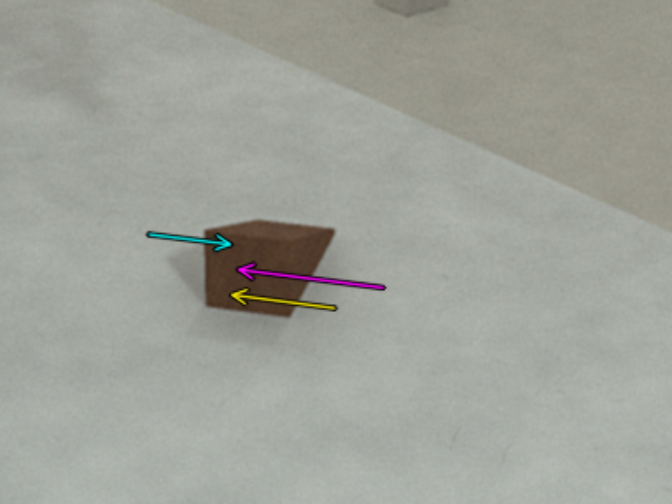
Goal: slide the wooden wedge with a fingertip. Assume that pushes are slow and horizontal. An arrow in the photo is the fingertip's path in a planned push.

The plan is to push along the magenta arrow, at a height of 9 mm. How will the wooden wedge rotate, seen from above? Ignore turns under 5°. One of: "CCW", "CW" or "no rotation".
CW
